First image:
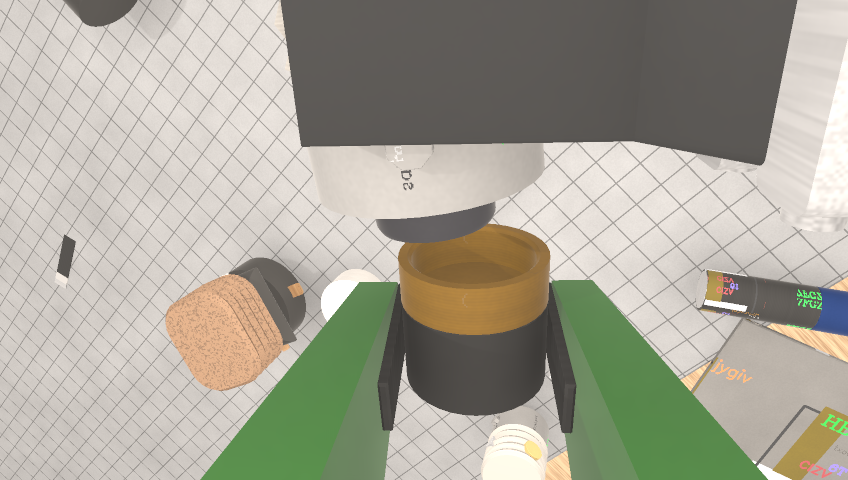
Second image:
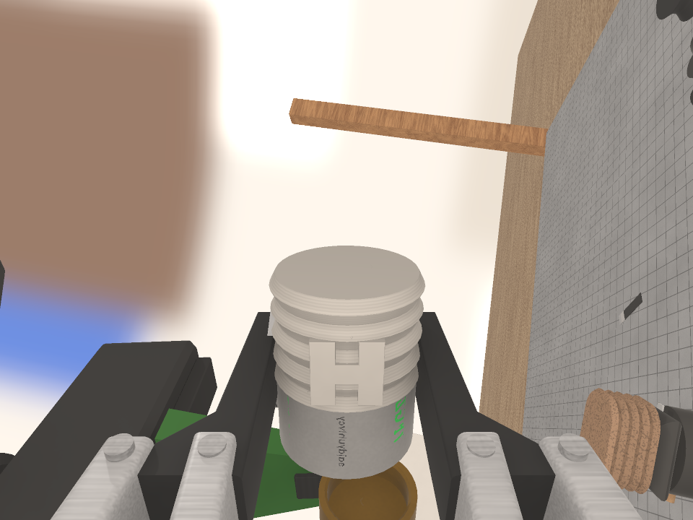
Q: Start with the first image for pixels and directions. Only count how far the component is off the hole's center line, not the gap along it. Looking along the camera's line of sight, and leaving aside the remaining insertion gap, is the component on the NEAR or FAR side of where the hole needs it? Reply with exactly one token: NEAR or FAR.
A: NEAR
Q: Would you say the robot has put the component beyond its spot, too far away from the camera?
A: No
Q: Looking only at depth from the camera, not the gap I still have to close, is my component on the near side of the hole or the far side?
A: It's on the near side.
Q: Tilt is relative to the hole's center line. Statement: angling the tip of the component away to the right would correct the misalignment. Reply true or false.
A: false
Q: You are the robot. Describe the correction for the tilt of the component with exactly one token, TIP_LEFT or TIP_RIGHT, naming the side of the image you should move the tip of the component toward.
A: TIP_LEFT
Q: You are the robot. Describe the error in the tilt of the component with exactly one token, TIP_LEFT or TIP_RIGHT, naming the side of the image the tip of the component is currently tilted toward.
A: TIP_RIGHT
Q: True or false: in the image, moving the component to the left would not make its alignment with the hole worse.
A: False
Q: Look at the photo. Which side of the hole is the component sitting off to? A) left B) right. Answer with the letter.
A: A
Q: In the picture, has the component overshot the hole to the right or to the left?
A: It has overshot to the left.
